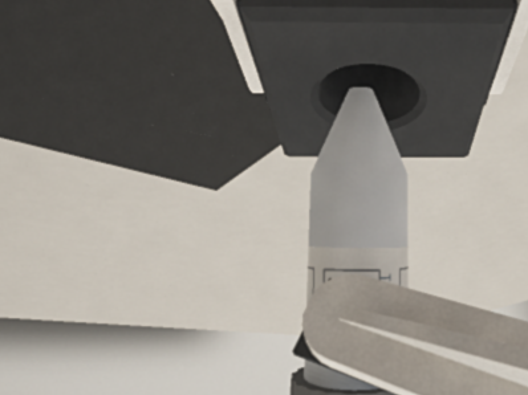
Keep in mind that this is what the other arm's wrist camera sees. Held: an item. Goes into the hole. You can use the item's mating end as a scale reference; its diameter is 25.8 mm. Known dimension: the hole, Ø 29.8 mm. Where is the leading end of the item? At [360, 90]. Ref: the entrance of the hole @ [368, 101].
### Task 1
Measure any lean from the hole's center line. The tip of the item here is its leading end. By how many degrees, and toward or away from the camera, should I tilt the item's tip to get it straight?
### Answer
21 degrees, away from the camera.
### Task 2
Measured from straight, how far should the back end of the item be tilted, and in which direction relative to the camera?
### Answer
21°, toward the camera
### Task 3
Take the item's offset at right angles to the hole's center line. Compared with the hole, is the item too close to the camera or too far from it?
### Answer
Too close
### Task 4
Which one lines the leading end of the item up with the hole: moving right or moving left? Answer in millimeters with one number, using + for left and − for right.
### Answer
-2.3
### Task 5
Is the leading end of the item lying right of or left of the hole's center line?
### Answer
Left
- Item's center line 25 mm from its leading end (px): [359, 181]
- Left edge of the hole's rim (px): [317, 99]
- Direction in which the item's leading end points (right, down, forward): [0.01, -0.98, 0.19]
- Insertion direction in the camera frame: [0.00, -0.85, 0.53]
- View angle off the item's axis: 74°
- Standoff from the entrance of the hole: 2.2 mm
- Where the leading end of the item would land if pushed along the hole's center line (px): [361, 84]
